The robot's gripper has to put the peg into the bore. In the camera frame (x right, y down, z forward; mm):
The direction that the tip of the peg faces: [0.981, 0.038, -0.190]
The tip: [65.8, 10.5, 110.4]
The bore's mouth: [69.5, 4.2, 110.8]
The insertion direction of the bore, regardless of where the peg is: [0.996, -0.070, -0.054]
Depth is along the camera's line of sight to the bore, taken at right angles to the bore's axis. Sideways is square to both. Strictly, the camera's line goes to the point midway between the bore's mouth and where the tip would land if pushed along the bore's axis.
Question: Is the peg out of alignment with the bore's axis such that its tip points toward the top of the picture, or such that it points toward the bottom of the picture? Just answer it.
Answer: down
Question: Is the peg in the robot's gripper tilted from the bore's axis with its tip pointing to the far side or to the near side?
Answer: near side
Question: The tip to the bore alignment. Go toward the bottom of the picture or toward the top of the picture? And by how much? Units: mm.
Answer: 6.1 mm up
